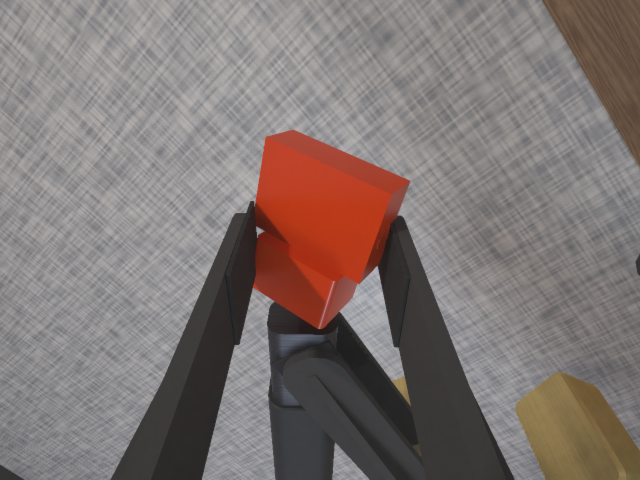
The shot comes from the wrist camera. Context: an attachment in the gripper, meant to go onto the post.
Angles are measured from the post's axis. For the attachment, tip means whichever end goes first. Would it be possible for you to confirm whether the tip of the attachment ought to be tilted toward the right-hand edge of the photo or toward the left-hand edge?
It ought to be tilted toward the right-hand edge.
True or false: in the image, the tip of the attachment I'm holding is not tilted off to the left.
False
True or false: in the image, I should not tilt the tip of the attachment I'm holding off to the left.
True
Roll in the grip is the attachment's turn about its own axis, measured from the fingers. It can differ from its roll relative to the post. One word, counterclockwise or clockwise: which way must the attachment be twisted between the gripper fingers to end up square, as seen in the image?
counterclockwise
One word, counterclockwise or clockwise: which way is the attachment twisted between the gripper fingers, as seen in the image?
clockwise
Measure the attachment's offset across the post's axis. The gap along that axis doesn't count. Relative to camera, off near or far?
Far
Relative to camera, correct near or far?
Near
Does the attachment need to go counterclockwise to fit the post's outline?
Yes
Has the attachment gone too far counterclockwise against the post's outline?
No
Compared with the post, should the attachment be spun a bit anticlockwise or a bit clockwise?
anticlockwise
